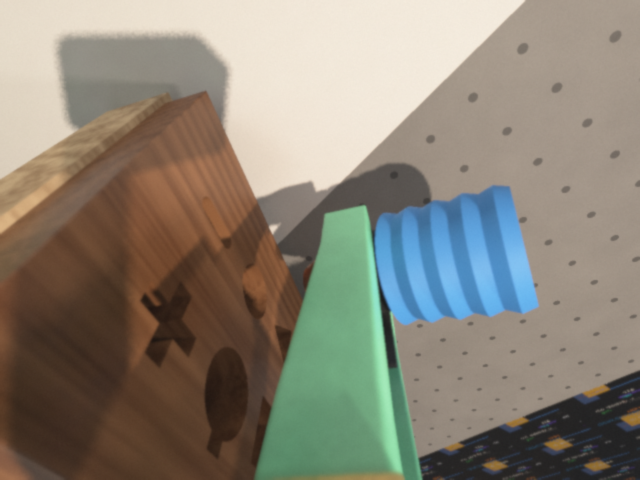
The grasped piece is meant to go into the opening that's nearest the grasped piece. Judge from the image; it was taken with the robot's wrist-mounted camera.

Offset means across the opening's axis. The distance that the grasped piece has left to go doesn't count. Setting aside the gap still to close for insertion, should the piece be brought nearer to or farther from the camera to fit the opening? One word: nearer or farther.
nearer

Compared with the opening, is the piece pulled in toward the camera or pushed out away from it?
Pushed out

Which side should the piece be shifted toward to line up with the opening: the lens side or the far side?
the lens side

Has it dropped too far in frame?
Yes

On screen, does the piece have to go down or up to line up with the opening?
Up

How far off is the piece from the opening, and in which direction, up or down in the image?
0.6 mm down

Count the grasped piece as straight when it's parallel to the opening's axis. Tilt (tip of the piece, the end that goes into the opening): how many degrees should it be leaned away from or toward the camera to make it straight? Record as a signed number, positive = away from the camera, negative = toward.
-16.7°
